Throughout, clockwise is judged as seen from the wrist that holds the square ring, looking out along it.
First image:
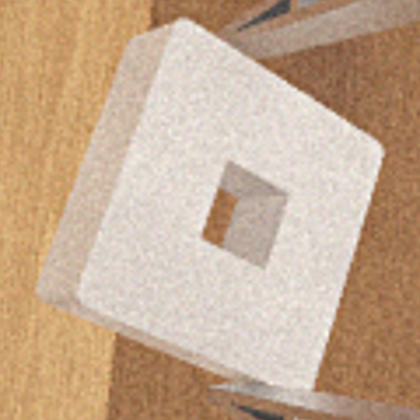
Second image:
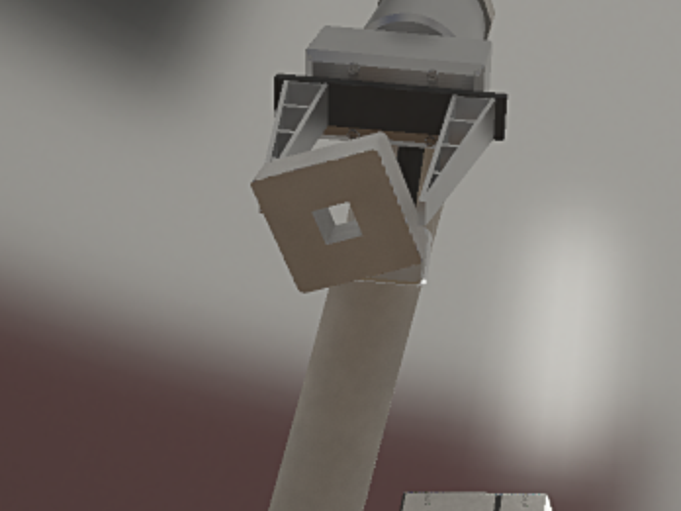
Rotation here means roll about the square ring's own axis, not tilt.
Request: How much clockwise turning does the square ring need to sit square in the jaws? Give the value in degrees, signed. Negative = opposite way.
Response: -21.3
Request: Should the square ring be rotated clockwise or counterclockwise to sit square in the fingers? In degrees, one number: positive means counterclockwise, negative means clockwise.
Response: 21.3
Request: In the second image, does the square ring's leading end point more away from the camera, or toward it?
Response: Toward
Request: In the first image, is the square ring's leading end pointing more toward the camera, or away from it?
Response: Away
